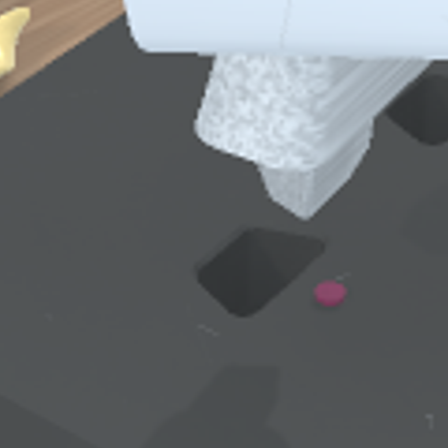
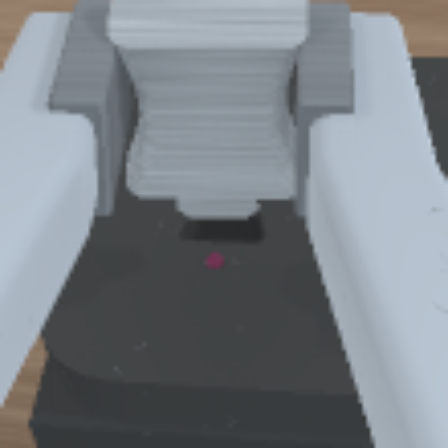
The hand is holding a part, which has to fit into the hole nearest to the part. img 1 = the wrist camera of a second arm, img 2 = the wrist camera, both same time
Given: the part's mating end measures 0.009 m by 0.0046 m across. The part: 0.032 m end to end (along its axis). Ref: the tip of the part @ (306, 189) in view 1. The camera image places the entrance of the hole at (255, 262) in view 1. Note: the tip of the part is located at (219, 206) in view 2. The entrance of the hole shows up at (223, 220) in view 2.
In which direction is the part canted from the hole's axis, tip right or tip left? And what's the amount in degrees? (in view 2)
Left, 5 deg

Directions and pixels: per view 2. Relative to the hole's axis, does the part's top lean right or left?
Right

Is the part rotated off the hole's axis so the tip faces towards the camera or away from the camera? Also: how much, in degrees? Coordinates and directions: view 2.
Away, 3 deg

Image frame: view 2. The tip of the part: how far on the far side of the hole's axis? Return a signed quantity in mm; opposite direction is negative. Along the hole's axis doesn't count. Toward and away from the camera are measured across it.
-3

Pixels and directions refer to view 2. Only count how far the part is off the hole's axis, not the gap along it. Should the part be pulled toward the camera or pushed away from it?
pushed

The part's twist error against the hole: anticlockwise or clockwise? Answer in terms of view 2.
The twist error is anticlockwise.
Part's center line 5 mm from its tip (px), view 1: (315, 121)
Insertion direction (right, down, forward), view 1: [-0.01, 0.74, 0.67]
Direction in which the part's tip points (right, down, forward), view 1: [-0.08, 0.79, 0.61]
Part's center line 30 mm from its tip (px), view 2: (209, 28)
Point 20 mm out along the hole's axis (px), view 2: (198, 109)
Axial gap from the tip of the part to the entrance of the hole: 7 mm
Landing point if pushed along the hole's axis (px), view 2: (227, 242)
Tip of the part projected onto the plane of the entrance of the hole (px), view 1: (302, 272)

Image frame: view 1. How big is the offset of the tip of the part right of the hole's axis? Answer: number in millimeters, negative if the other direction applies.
3

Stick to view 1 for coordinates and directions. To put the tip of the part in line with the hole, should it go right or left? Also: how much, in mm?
Left, 3 mm
